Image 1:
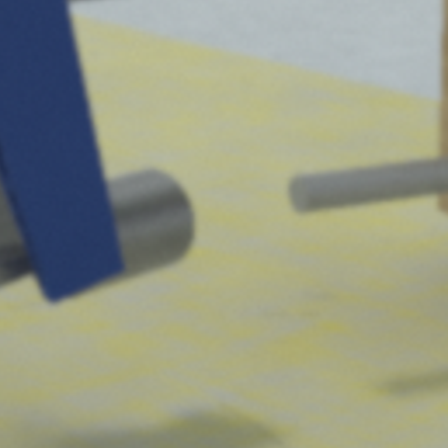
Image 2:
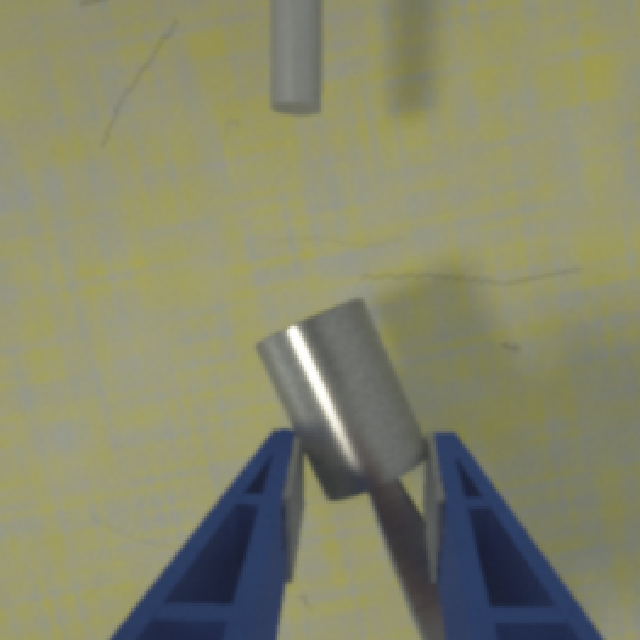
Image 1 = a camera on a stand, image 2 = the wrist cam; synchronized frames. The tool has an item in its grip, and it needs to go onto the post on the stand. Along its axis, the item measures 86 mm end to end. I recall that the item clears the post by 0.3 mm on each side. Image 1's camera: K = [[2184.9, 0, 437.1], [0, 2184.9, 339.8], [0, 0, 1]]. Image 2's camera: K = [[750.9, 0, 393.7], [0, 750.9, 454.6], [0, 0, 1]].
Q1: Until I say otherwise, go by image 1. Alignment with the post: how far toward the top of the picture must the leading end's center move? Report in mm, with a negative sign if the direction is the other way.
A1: 0.7

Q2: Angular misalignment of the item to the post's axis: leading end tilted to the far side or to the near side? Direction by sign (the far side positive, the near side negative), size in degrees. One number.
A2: 25

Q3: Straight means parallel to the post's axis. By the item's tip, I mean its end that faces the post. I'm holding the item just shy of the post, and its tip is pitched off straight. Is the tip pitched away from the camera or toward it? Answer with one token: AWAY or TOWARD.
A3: AWAY

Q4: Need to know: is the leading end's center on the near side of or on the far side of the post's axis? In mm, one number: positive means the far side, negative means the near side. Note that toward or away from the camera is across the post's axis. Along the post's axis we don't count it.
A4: -1.6

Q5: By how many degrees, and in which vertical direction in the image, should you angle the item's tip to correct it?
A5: 6° down

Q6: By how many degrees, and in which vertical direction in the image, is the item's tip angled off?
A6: 6° up

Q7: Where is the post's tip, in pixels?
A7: [297, 194]

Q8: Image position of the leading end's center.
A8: [156, 217]

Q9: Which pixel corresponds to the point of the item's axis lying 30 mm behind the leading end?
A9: [36, 254]

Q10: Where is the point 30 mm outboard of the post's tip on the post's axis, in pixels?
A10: [143, 214]

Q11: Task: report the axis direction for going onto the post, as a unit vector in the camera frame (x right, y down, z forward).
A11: [0.84, -0.15, 0.51]

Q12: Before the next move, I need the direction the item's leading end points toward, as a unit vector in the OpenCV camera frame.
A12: [0.53, -0.24, 0.81]

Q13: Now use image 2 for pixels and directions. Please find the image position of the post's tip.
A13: [296, 108]

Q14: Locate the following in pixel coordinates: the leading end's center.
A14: [308, 320]

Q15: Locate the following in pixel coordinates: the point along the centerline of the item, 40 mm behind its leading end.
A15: [419, 564]

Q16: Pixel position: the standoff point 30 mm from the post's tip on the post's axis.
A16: [296, 331]

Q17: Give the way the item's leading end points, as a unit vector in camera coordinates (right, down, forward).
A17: [-0.41, -0.90, -0.17]

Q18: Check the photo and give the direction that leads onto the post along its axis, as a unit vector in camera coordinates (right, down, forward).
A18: [0.02, -0.98, -0.18]

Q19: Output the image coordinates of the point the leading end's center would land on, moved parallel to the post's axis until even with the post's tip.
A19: [309, 109]

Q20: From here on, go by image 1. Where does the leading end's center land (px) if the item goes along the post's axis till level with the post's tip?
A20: [302, 197]

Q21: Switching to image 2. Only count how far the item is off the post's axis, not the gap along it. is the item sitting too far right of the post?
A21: yes

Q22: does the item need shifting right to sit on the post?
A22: no
